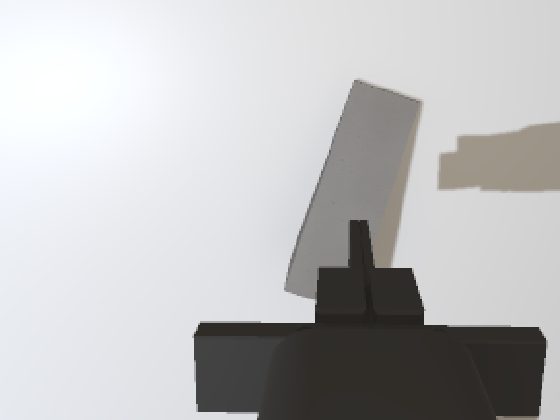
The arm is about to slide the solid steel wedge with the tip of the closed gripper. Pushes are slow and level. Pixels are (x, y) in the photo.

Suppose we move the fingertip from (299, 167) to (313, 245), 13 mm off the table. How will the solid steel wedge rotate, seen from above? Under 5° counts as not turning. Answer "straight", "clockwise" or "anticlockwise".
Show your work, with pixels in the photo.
In the photo, it goes mostly down.
The center of mass is at (343, 214).
The push's line passes left of the center of mass.
Pushing down, left of the center of mass, turns it counterclockwise.
Answer: anticlockwise
